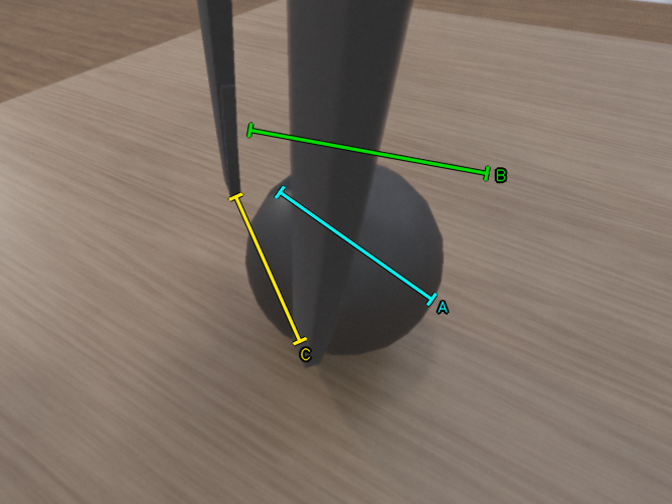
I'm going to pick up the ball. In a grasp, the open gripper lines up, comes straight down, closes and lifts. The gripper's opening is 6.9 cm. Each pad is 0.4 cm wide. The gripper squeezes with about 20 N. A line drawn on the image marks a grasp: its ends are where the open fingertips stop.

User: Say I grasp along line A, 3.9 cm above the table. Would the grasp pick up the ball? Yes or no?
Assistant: Yes
